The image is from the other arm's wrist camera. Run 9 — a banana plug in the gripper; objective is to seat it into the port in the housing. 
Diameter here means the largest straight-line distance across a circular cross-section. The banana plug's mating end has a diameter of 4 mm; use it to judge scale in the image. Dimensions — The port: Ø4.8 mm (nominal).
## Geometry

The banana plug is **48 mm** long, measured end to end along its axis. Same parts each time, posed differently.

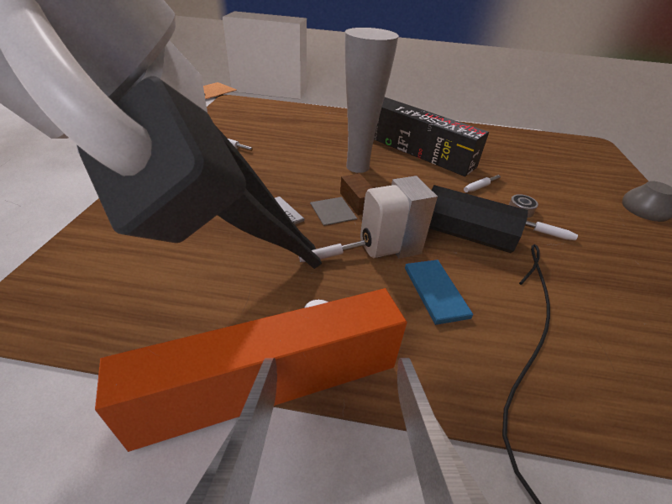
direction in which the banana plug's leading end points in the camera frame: [0.95, -0.23, 0.20]

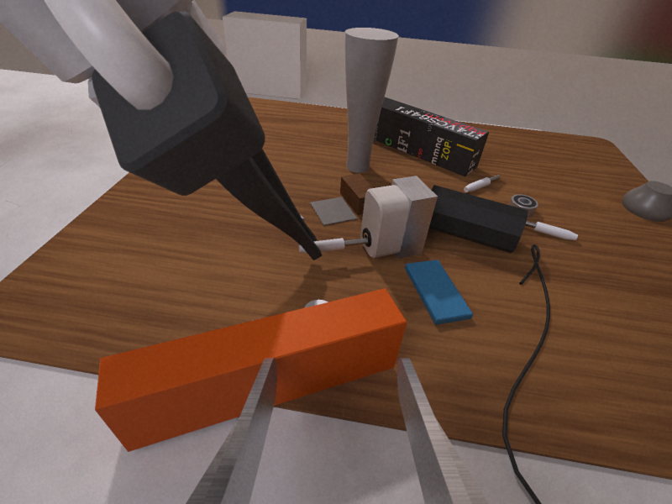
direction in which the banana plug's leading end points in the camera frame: [0.97, -0.12, 0.23]
